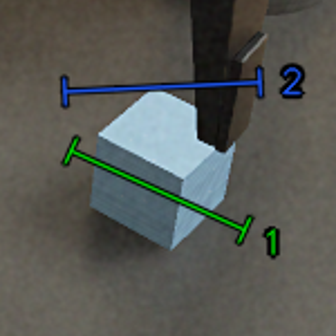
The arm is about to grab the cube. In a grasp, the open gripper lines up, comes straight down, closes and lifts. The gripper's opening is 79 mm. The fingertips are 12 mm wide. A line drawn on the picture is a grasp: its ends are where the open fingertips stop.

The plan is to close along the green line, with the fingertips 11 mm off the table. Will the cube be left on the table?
No.
